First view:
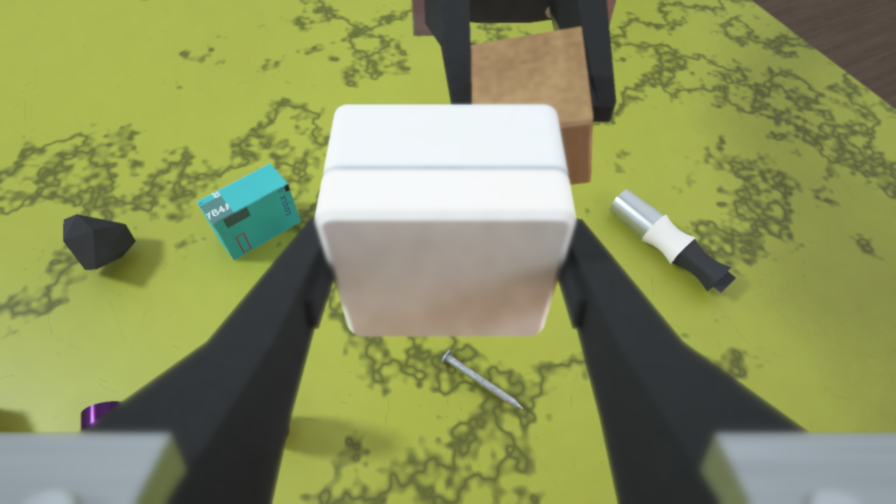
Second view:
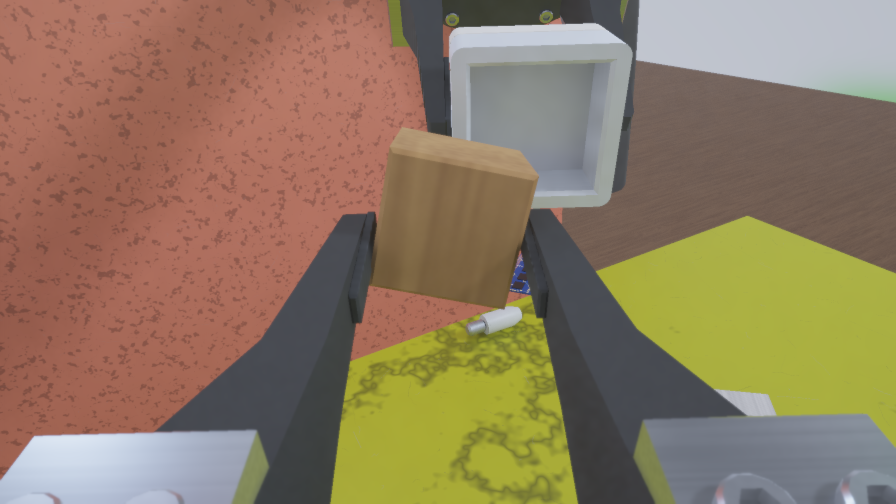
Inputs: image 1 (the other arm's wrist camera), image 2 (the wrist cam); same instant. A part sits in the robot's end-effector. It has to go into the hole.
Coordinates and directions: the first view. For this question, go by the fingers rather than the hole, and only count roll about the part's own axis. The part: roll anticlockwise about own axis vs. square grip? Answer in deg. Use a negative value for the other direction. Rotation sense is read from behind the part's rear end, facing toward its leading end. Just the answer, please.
-12.7
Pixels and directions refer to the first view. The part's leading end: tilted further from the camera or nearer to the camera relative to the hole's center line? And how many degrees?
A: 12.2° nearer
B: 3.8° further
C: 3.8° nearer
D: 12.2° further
D
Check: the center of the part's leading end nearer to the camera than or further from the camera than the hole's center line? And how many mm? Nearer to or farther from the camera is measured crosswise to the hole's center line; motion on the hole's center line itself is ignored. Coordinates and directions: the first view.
10 mm further
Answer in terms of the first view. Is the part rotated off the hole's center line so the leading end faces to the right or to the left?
left
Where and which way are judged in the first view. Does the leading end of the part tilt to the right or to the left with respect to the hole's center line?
left
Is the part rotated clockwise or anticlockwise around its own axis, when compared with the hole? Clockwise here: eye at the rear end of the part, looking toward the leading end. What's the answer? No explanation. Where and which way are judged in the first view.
clockwise
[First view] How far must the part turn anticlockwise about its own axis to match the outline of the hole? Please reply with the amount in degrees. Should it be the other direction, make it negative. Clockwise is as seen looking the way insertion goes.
12.7
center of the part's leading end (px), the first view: [536, 162]
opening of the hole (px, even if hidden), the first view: [446, 183]
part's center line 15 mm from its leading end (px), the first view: [532, 108]
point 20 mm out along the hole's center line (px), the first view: [446, 116]
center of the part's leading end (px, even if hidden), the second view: [449, 195]
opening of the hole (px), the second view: [536, 133]
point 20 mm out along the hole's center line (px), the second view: [552, 169]
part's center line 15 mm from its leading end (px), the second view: [449, 215]
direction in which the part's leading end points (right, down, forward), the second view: [0.00, -0.34, 0.94]
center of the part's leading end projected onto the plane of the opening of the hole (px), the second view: [448, 168]
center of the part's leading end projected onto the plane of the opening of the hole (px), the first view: [542, 210]
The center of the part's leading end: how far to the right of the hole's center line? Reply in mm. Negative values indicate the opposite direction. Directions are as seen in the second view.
-21
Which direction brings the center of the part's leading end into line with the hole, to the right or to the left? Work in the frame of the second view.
right
